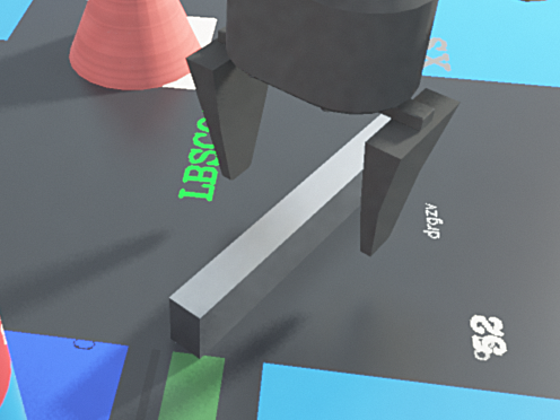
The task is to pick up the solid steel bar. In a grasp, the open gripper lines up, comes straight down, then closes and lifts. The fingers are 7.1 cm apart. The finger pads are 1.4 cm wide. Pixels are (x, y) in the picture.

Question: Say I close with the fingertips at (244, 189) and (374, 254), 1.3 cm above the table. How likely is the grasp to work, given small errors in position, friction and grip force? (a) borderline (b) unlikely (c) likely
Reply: c
